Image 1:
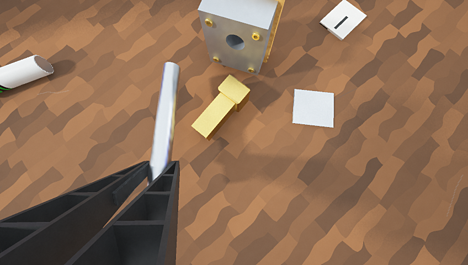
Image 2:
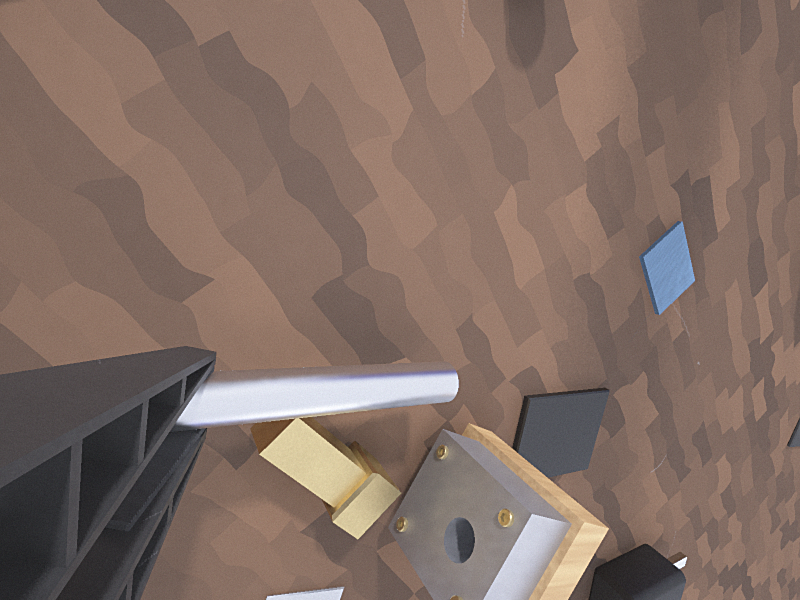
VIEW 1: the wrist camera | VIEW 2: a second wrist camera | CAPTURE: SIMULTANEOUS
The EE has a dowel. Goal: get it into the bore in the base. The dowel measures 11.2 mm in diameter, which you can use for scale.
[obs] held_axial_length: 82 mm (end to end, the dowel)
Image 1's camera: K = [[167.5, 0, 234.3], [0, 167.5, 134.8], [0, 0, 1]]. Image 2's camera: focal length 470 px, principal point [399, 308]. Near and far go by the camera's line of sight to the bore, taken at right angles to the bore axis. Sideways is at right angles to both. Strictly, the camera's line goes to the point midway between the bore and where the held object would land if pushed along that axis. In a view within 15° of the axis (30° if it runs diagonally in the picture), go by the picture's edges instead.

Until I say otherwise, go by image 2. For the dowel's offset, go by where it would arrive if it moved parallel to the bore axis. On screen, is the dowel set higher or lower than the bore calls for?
higher
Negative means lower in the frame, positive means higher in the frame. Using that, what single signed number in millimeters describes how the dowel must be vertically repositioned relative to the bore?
-39.6 mm
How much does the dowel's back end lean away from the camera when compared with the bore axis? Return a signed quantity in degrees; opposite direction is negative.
1
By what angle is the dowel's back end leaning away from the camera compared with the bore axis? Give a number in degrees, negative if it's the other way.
1
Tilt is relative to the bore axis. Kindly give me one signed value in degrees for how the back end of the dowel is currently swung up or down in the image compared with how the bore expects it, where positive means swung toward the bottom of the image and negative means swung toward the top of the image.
+21°
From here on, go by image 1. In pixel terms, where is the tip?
[171, 68]
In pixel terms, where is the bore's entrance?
[235, 42]
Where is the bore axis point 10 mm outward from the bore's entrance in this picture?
[229, 56]
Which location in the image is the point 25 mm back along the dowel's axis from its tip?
[167, 101]
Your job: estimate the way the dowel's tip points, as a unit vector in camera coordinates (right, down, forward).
[-0.01, -0.96, 0.30]
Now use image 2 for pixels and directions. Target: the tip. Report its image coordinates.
[444, 381]
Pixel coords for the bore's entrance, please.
[458, 539]
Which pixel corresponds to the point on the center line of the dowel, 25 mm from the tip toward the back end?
[367, 387]
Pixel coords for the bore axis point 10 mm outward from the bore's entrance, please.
[433, 535]
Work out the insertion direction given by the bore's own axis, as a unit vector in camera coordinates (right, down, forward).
[0.75, 0.38, 0.53]
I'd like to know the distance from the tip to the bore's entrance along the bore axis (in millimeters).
21.3
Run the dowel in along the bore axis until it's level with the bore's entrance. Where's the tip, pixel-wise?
[494, 402]
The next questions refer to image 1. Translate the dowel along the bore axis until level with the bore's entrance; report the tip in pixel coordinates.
[184, 41]
